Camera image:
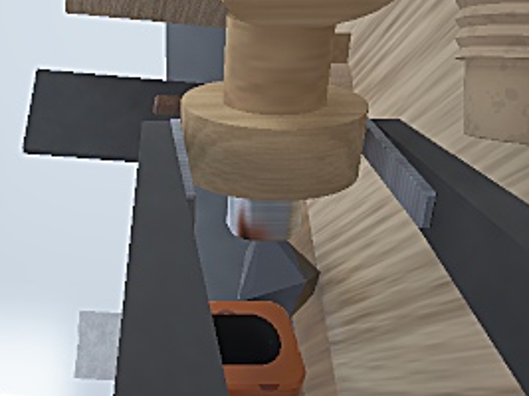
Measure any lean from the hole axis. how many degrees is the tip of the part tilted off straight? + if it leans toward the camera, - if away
+3.2°
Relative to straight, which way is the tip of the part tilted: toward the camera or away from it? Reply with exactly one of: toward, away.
toward
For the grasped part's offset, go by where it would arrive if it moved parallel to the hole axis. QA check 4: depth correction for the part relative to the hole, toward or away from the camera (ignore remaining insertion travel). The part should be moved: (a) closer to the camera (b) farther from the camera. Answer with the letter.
a
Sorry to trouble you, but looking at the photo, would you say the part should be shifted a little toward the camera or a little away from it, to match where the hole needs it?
toward
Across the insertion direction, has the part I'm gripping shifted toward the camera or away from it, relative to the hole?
It has shifted away from the camera.
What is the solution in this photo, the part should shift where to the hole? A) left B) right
A
